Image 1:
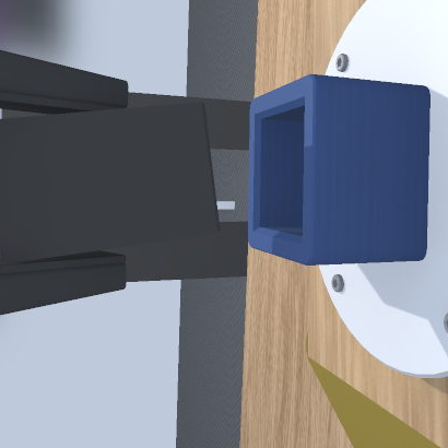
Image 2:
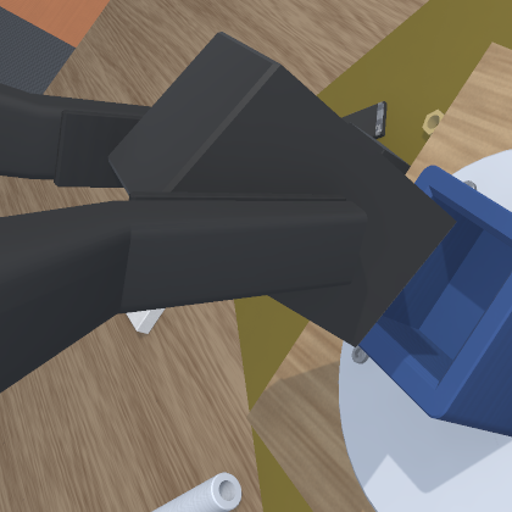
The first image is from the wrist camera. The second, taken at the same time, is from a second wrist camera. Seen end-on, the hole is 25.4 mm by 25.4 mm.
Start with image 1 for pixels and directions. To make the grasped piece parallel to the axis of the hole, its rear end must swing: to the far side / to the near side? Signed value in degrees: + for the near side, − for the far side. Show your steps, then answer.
If it were straight, the grasped piece would be seen about 75° from end-on
It's seen about 83° from end-on
Its rear end leans 83 - 75 = 8° to the far side, so its tip points to the near side
=> 8

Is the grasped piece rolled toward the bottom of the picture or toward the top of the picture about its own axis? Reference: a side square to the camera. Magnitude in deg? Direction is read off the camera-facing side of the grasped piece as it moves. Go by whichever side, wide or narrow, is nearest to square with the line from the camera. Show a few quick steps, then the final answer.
Across its tip, its midline runs from (198,112) to (211,224)
Square to the camera, that would run from (198,112) to (211,224)
So it's rolled about 0°
=> 0°

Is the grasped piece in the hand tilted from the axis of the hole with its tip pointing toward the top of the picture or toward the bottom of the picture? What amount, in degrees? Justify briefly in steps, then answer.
Tip at (205,169)
30 mm back along its center line: (47,187)
If it were straight, that would be at (43,164)
The difference has a component of 23.1 px toward the bottom of the picture
At about 5.41 px/mm, that's 23.1 / 5.41 = 4.3 mm
Its rear end leans asin(4.3 / 30) = 8° that way, so its tip points toward the top of the picture
=> 8° up

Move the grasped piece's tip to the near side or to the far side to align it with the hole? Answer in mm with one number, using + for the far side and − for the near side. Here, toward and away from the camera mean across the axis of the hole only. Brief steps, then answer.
Image 1: tip at (205,169), hole at (275,171)
Image 2: tip at (373,254), hole at (431,280)
Let g be the gap along the axis, d the offset away from image 1's camera, and s the offset downward in image 1
s ≈ -0.2 mm
In image 1 it looks 14.3 mm out along the axis: 0.93 g + 0.37 d = 14.3
In image 2 it looks 0.3 mm across the axis (down is positive): -0.98 d - 0.2 s = 0.3
Solving: g = 15.5 mm, d = -0.3 mm
=> 0.3
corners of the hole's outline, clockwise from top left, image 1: (256,118), (302,103), (299,236), (254,227)
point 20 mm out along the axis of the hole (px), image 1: (182,169)
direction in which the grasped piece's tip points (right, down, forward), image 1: [0.96, -0.13, 0.24]
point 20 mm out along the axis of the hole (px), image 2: (354,243)
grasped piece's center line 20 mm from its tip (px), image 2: (282,186)
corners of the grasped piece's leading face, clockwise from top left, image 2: (385,178), (454,224), (358,344), (301,280)
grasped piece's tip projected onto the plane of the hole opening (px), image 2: (431,281)
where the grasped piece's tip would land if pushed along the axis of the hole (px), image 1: (276,171)
